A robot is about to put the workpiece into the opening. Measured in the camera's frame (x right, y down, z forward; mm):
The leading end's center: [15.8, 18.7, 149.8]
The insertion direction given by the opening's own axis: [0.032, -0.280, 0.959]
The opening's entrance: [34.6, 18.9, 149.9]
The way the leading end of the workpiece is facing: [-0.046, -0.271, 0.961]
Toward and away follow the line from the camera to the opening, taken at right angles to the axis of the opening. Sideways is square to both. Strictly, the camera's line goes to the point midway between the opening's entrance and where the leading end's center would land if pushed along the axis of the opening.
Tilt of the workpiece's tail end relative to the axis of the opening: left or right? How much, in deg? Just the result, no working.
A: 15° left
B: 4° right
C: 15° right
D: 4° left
B
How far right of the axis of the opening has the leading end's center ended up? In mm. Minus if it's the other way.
-17.8
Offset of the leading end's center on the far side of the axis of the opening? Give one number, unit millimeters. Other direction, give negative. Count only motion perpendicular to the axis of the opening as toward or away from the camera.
-6.3
